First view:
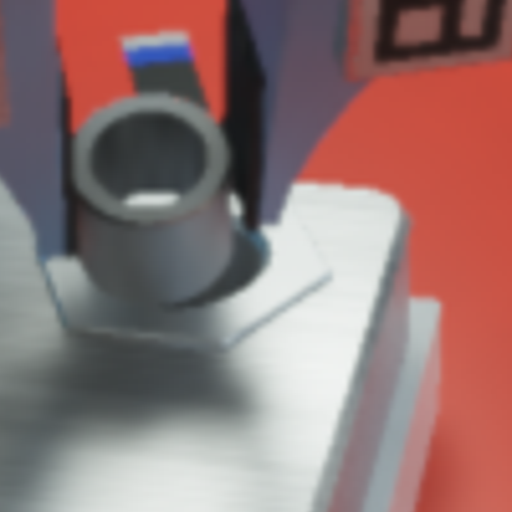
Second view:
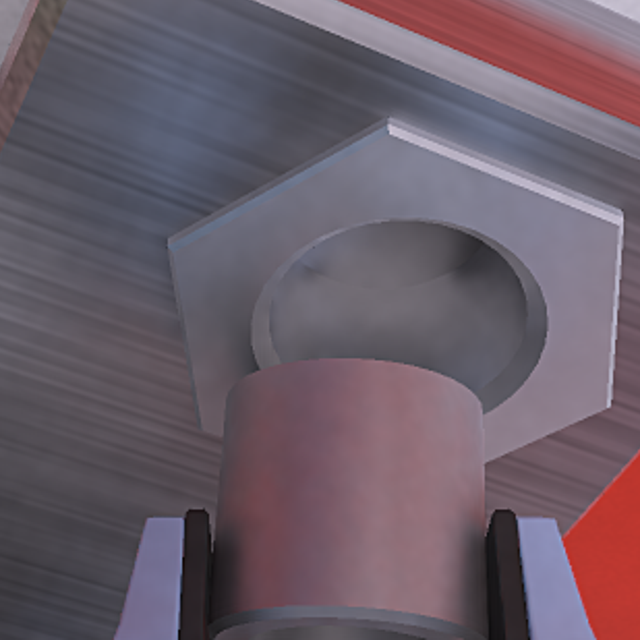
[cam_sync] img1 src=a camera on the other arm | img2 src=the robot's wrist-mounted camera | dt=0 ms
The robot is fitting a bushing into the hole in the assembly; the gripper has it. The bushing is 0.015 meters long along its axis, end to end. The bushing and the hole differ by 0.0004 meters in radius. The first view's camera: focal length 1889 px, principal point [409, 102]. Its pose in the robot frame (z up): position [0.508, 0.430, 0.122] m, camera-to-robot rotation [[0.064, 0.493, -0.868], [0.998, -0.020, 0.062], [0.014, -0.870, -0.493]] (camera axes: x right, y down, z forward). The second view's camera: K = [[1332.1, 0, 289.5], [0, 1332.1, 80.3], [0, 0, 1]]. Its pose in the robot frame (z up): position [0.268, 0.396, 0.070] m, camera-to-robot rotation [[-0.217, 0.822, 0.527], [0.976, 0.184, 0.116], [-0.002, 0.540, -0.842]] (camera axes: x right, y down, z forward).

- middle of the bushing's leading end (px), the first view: [154, 239]
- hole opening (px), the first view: [181, 255]
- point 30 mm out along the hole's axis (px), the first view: [168, 18]
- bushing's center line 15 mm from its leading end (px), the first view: [149, 158]
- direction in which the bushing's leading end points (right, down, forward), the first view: [-0.07, 0.61, 0.79]
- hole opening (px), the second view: [399, 333]
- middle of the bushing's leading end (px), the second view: [353, 409]
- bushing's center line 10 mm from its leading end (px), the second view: [349, 561]
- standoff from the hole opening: 4.5 mm
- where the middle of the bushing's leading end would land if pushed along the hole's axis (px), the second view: [351, 362]
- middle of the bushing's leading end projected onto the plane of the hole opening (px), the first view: [156, 272]

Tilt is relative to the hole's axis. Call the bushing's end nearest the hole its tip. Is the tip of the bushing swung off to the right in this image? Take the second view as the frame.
Yes.

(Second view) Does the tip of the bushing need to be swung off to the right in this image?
No.

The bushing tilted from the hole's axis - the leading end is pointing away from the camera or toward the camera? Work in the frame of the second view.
toward

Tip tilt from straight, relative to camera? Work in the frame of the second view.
22.2° toward the camera.

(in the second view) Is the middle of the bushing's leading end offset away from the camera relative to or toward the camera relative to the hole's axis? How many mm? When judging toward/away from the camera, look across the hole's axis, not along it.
away, 2.4 mm

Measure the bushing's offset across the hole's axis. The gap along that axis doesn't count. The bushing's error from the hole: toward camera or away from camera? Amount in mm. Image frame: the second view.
Away from camera, 2.4 mm.
